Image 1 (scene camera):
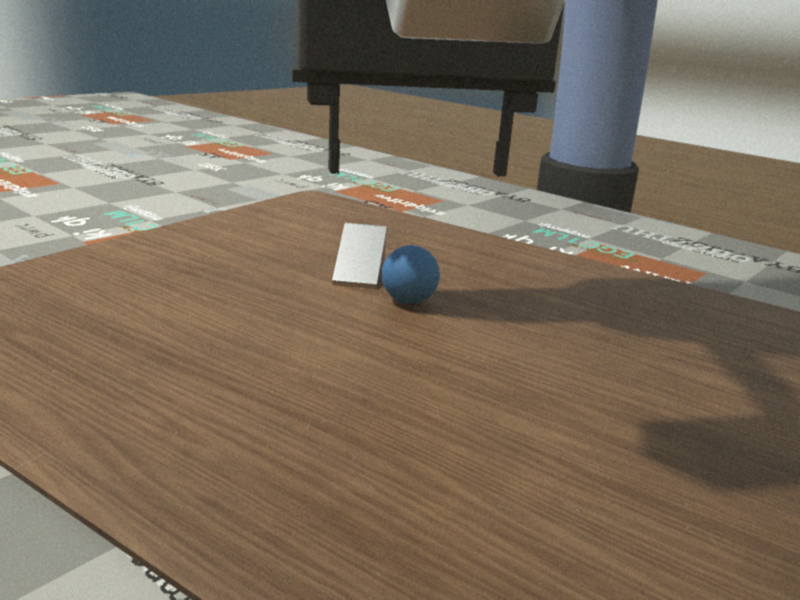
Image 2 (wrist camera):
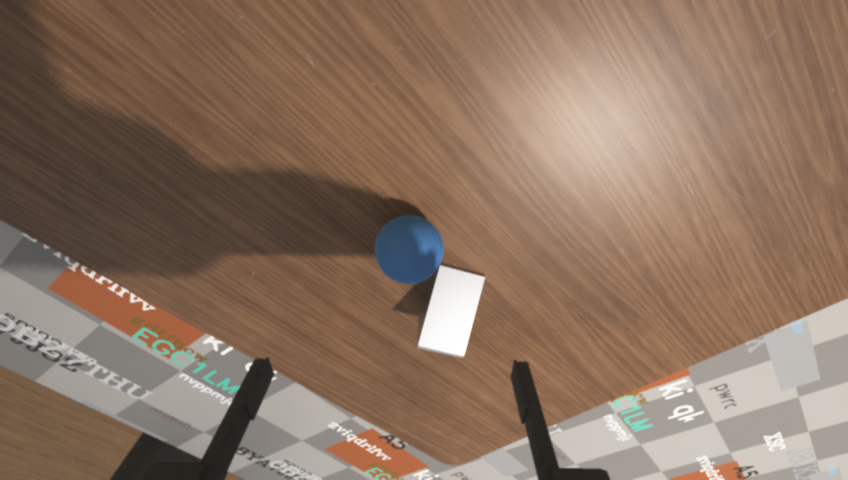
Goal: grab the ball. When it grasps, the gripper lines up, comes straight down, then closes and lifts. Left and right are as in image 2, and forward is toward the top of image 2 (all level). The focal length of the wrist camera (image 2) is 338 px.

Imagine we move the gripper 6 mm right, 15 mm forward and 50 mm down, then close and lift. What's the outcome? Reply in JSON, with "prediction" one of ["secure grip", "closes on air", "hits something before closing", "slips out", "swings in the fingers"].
{"prediction": "secure grip"}

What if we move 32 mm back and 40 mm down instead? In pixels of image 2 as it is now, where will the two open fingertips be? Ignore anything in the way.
(318, 338) and (486, 339)

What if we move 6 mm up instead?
(265, 379) and (515, 382)

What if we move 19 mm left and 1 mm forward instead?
(218, 362) and (458, 365)

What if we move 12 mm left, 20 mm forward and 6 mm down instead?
(227, 311) and (479, 314)
